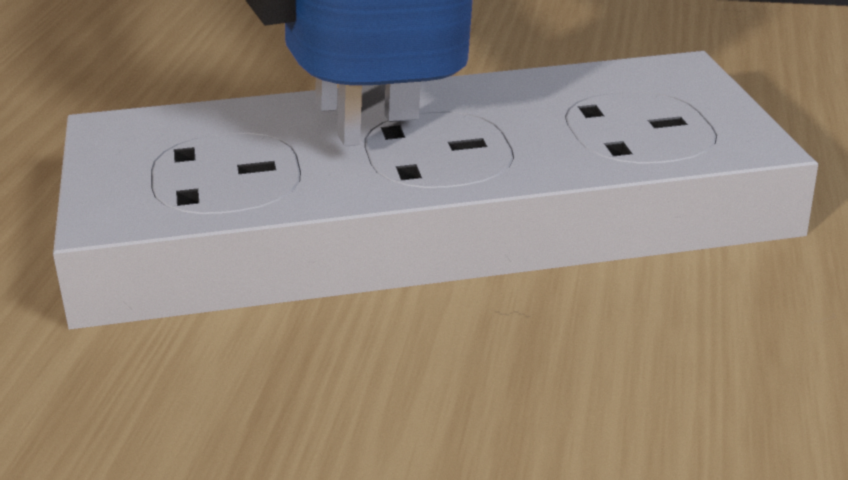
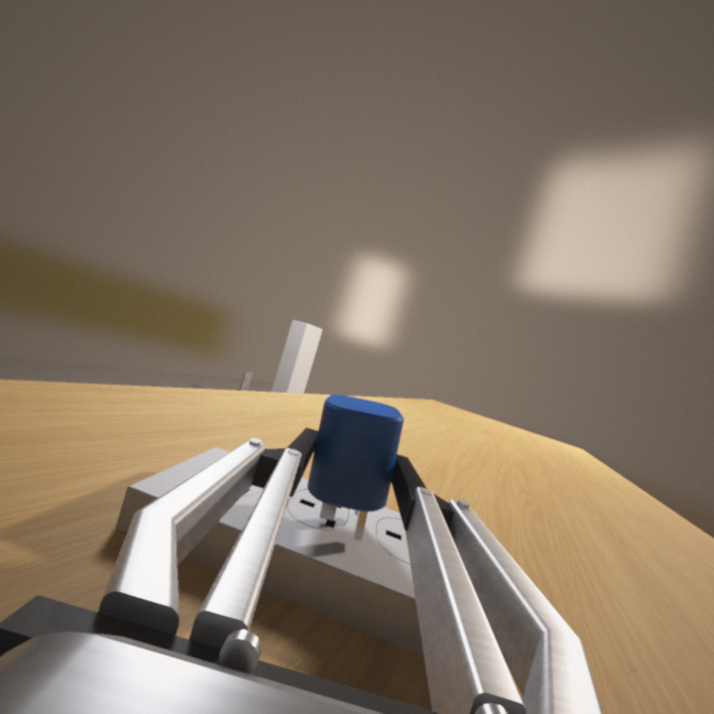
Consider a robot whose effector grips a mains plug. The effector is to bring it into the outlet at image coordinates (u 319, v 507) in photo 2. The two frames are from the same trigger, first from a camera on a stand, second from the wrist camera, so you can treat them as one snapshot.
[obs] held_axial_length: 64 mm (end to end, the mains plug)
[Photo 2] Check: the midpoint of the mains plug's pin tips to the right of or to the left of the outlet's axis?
right
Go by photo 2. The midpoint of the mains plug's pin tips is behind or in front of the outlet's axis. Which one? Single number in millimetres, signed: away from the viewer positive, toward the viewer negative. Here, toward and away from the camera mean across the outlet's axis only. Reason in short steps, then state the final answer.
Photo 2: bottom at [340, 520], outlet at [319, 507]
Photo 1: bottom at [373, 120], outlet at [438, 147]
Let g be the gap along the axis, d the offset away from photo 2's camera, and s the offset to the right in photo 2
s ≈ 13.5 mm
In photo 2 it looks -3.0 mm out along the axis: 0.88 g + 0.47 d - 0.02 s = -3.0
In photo 1 it looks 7.0 mm out along the axis: 0.89 g - 0.44 d - 0.12 s = 7.0
Solving: g = 3.5 mm, d = -12.4 mm
Final answer: -12.4
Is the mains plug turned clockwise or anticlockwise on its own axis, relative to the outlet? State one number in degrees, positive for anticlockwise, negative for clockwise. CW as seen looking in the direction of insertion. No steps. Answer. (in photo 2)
+7
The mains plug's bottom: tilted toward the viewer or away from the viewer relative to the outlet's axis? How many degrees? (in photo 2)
2° away
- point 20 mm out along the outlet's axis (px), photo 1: [436, 73]
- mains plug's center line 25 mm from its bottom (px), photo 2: [349, 475]
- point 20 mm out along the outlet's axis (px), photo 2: [328, 474]
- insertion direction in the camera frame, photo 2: [-0.28, 0.96, 0.00]
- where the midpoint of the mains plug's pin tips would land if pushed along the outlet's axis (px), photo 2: [338, 526]
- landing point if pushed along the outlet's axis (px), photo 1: [373, 133]
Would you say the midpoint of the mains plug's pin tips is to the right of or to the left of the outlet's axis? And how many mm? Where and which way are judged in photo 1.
16.1 mm left
